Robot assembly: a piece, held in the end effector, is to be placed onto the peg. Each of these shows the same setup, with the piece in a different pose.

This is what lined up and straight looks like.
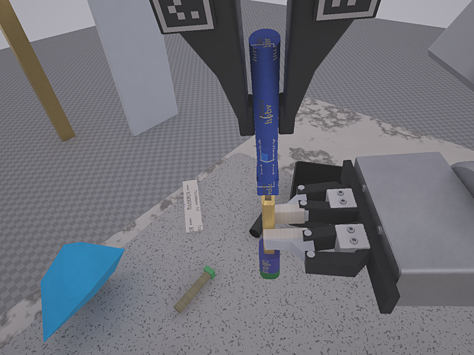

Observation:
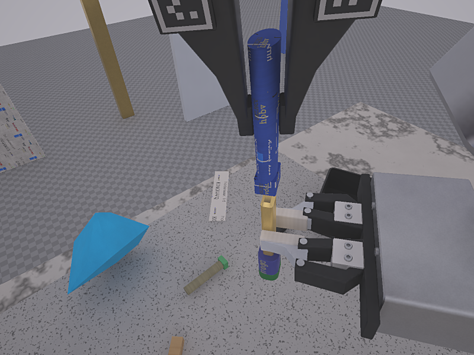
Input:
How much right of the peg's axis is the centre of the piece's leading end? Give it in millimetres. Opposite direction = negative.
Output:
-0.1

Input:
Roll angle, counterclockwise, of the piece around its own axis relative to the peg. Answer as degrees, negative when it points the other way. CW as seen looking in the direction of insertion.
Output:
0

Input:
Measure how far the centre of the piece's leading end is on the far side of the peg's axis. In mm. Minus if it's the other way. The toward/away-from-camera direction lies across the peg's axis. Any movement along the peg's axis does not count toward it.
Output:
0.0

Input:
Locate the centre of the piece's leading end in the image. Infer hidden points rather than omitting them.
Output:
(267, 185)

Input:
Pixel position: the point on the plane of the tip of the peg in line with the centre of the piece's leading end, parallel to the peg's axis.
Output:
(268, 197)

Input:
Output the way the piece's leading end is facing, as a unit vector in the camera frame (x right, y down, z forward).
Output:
[0.09, 0.73, 0.68]

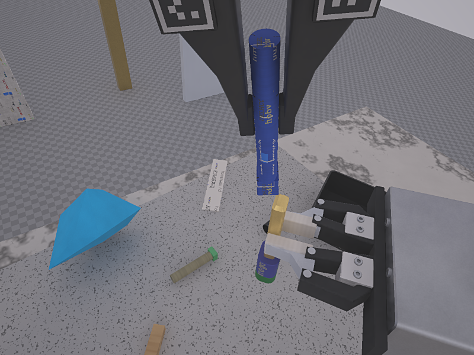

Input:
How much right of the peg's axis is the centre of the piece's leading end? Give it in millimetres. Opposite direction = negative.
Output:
-9.2

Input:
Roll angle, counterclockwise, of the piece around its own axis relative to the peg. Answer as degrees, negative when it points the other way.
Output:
16

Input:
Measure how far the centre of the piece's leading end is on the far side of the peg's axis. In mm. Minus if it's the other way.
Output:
7.0

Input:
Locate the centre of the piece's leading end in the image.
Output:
(267, 185)

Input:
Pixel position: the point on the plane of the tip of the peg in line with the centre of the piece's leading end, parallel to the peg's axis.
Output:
(267, 189)

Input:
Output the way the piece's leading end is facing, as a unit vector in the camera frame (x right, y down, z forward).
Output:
[0.09, 0.73, 0.68]

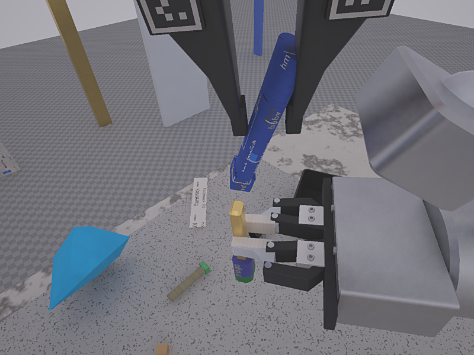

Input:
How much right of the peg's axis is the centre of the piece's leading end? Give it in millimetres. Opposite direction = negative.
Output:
4.1

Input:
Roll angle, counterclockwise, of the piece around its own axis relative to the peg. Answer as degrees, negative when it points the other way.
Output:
13

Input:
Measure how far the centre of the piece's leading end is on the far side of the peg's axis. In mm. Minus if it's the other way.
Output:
-1.8

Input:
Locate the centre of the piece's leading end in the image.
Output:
(239, 179)

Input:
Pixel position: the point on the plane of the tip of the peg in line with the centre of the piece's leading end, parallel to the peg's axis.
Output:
(242, 207)

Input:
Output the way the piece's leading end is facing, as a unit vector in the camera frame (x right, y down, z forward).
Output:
[-0.25, 0.65, 0.72]

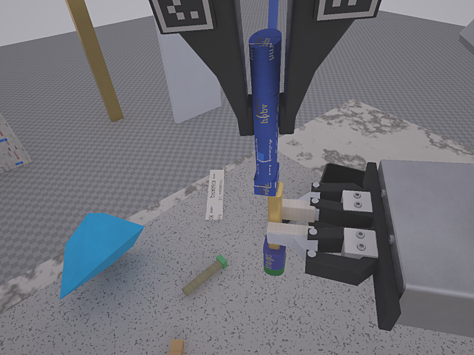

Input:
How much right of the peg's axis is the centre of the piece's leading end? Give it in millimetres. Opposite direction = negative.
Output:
-5.0

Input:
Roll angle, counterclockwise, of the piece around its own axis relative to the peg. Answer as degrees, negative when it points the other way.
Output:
1

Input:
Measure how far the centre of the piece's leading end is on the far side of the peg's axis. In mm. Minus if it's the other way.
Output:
0.6

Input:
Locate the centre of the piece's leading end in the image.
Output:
(266, 185)

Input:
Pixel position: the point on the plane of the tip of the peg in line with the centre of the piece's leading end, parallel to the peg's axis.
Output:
(266, 185)

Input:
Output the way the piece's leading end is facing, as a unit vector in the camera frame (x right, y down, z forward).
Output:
[0.08, 0.74, 0.67]

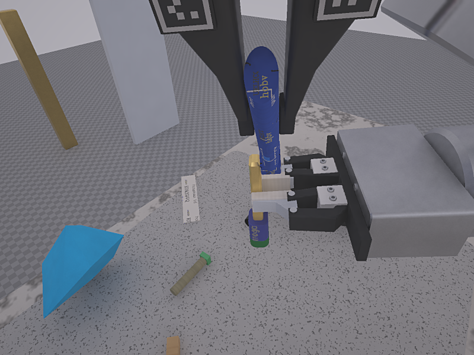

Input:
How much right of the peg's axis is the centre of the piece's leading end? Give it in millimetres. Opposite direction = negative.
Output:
10.2

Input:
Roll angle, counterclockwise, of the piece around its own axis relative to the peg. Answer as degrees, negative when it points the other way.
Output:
0

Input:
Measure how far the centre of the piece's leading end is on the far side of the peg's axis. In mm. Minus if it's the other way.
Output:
-10.6

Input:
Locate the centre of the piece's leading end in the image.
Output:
(270, 161)

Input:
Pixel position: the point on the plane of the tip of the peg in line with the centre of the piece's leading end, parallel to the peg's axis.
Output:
(270, 167)

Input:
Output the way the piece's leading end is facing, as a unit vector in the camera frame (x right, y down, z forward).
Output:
[0.15, 0.34, 0.93]

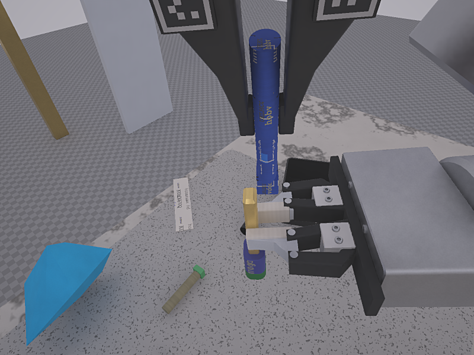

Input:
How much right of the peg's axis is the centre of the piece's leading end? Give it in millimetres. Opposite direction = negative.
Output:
10.8

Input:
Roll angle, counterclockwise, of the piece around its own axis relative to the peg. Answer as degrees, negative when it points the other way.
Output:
-1

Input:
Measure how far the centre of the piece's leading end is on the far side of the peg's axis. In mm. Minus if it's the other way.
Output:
5.6

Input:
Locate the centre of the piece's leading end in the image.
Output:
(267, 183)

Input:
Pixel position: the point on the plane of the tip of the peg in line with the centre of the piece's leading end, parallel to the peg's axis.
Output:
(267, 185)

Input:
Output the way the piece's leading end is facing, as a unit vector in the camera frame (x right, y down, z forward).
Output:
[0.09, 0.71, 0.69]

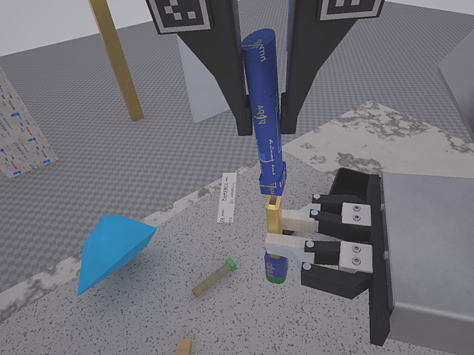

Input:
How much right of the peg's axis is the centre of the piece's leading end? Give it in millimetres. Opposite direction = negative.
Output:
0.8

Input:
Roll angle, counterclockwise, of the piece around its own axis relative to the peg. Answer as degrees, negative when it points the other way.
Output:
0

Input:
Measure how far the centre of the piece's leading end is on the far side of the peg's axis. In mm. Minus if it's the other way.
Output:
2.8

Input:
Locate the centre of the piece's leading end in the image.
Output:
(274, 184)

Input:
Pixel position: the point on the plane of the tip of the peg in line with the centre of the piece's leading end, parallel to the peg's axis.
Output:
(274, 195)

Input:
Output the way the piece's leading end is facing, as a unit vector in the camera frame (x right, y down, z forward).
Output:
[0.16, 0.73, 0.66]
